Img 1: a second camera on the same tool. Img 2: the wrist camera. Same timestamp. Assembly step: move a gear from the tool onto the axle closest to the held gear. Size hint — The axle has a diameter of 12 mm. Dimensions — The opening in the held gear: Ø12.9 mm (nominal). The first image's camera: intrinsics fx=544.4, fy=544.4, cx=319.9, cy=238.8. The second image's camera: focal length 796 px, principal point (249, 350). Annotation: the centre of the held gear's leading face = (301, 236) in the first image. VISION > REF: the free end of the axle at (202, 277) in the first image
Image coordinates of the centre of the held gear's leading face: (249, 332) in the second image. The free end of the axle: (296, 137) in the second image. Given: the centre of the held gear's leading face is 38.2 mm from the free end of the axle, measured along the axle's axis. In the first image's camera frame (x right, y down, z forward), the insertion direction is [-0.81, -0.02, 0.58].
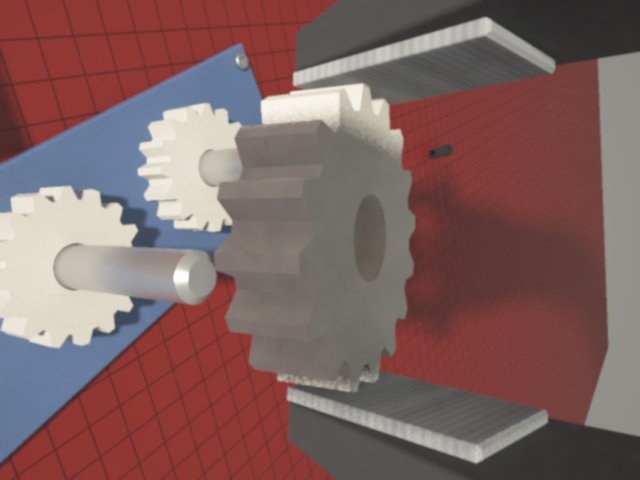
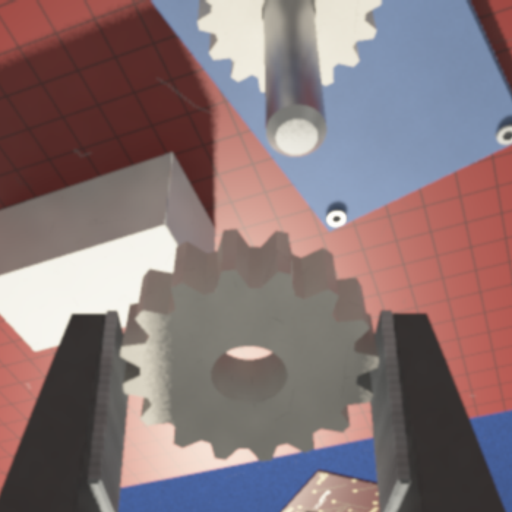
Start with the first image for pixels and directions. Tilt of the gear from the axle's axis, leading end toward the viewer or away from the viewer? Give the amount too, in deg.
Toward, 9°

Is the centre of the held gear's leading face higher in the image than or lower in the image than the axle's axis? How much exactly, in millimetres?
Higher, 8.4 mm

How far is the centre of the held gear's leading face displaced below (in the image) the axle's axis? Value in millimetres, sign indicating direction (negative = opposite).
-8.4

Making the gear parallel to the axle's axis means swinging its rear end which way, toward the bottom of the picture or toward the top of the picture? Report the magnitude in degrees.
Down, 1°

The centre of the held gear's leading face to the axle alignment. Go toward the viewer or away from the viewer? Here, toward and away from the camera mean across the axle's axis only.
Away
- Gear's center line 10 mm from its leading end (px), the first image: (361, 237)
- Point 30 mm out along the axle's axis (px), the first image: (313, 287)
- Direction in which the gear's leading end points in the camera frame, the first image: [-0.89, -0.02, 0.45]
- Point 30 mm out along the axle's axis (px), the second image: (303, 240)
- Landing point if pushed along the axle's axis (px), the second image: (249, 196)
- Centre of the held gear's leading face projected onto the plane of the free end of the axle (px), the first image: (146, 233)
